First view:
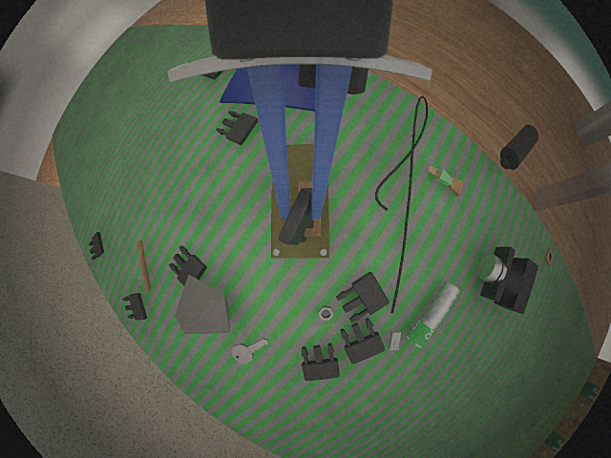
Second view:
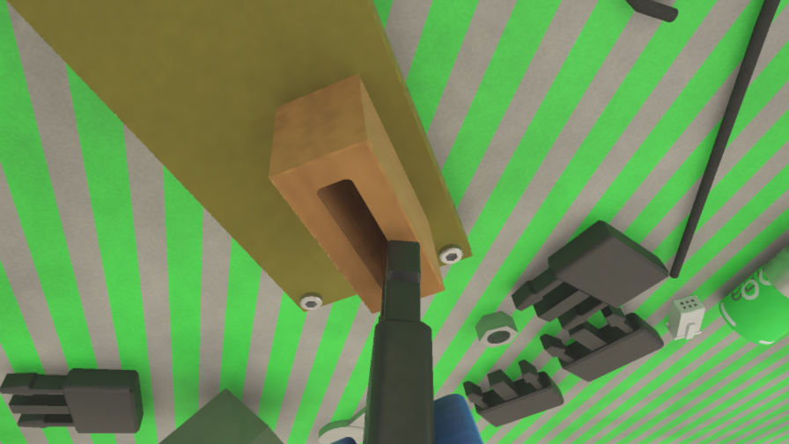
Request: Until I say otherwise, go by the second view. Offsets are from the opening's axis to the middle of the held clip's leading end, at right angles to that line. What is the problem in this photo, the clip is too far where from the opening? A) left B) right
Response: B
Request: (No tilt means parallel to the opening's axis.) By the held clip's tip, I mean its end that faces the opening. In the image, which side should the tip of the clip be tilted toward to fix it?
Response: Left
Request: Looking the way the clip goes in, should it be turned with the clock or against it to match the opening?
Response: Against it
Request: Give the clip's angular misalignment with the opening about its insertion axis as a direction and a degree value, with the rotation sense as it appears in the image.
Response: clockwise 26 deg
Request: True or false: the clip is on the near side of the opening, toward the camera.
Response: False
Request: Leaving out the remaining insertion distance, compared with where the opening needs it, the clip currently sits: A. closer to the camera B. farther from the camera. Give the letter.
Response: B
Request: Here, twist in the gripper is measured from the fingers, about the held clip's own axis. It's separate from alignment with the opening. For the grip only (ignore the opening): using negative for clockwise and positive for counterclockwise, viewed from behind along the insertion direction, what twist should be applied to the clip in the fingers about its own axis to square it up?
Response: 26°
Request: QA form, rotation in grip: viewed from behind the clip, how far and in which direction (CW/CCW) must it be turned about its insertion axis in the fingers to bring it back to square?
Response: 26° CCW
